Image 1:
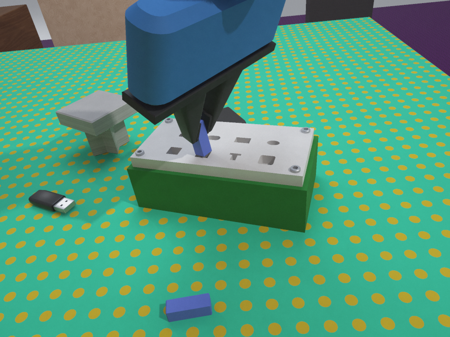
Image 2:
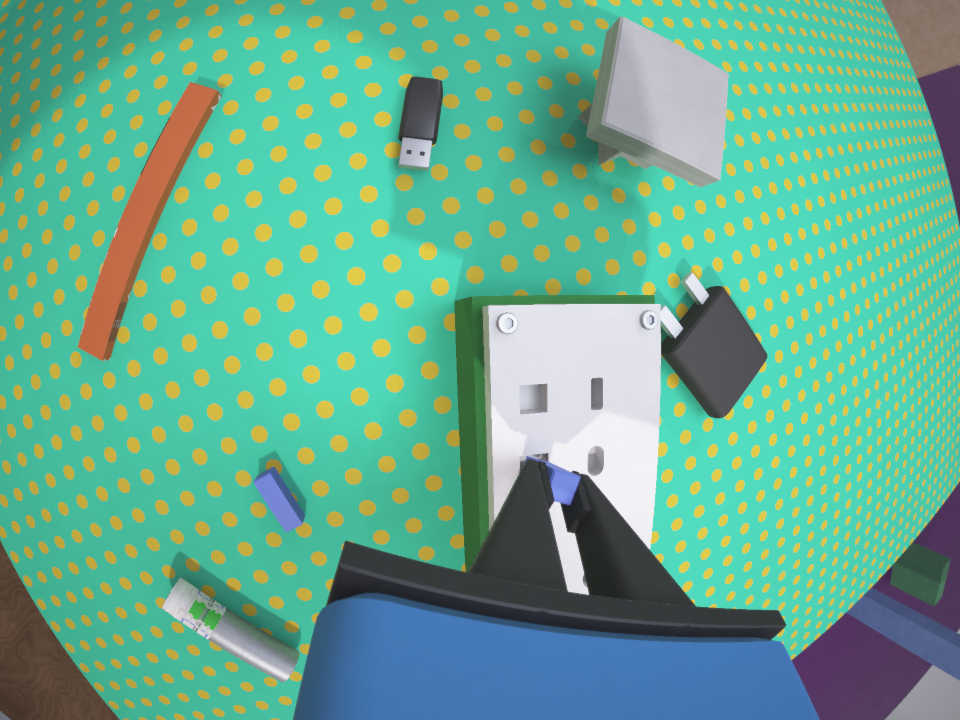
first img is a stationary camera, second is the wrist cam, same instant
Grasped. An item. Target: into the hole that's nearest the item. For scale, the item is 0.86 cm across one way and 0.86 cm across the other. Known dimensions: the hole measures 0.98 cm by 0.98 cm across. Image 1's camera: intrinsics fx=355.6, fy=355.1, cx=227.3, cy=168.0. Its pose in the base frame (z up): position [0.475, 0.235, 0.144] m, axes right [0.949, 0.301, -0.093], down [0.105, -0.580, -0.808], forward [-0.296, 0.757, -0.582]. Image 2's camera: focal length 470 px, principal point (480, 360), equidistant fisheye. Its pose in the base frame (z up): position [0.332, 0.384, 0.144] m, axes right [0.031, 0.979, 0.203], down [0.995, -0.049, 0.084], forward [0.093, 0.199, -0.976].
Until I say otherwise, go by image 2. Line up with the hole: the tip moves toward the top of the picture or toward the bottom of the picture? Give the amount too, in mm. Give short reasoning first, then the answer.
Tip at (534, 471), hole at (534, 468)
Gap along the axis ≈ 0.8 mm
Pushed straight in, it lands at (533, 470)
Its miss has a component of 1.9 px toward the bottom of the picture
Scale that way ≈ 2.9 px/mm
Offset = 1.9 / 2.9 = 0.7 mm
Answer: up, 0.7 mm
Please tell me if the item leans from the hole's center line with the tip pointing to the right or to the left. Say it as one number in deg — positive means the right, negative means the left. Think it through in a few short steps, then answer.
Tip at (534, 471)
20 mm back along its center line: (556, 484)
If it were straight, that would be at (555, 492)
The difference has a component of 0.3 px to the right
At about 3.3 px/mm, that's 0.3 / 3.3 = 0.1 mm
Its tail end leans asin(0.1 / 20) = 0° that way
Answer: 0
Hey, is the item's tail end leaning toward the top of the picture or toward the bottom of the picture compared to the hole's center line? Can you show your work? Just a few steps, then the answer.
Tip at (534, 471)
20 mm back along its center line: (556, 484)
If it were straight, that would be at (555, 492)
The difference has a component of 8.3 px toward the top of the picture
At about 3.26 px/mm, that's 8.3 / 3.26 = 2.5 mm
Its tail end leans asin(2.5 / 20) = 7° that way, so its tip points toward the bottom of the picture
Answer: up
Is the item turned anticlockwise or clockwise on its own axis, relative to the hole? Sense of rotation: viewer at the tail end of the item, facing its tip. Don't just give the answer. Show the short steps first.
Across its tip, its midline runs from (530, 482) to (537, 460)
Matched to the hole, that would run from (534, 482) to (533, 460)
So it's rolled about 21° clockwise
Answer: clockwise
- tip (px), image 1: (203, 153)
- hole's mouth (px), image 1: (203, 153)
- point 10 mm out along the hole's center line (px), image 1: (201, 141)
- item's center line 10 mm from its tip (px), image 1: (200, 141)
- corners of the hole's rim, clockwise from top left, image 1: (199, 149), (211, 150), (207, 158), (194, 156)
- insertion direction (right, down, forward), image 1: [0.09, 0.81, 0.58]
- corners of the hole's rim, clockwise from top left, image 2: (519, 456), (548, 452), (548, 481), (520, 484)
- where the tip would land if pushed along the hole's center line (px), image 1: (204, 153)
